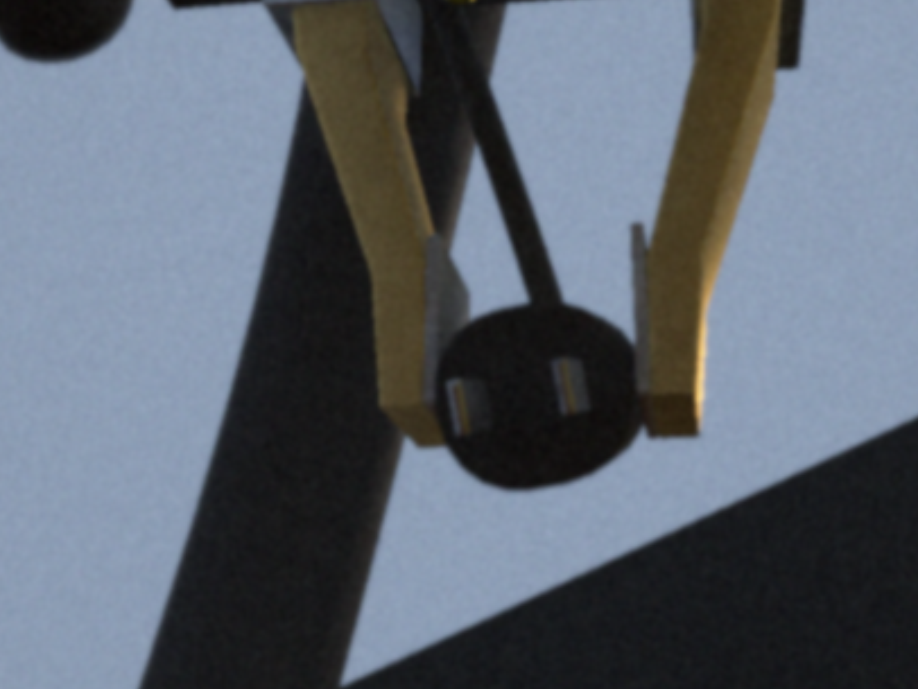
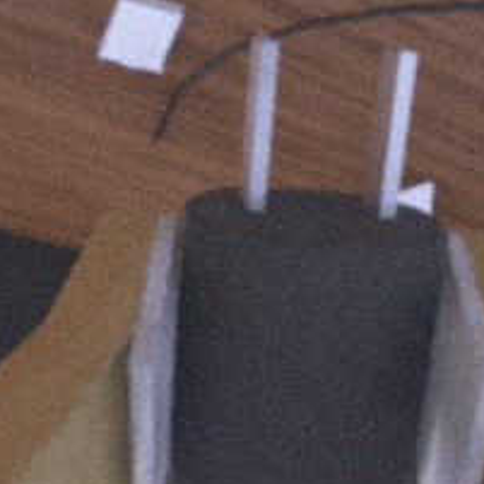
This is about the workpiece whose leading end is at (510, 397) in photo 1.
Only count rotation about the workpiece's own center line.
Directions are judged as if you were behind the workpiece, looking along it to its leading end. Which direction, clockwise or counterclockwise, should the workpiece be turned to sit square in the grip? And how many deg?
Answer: 8.4 deg counterclockwise
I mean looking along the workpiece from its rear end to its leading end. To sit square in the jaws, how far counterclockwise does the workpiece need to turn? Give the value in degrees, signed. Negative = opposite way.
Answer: 8.4
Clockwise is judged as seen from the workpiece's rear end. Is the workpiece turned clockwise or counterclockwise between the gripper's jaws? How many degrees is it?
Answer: 8.4 deg clockwise
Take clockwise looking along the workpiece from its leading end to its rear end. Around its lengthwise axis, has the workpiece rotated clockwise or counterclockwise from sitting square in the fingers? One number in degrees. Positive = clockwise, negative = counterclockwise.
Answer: -8.4
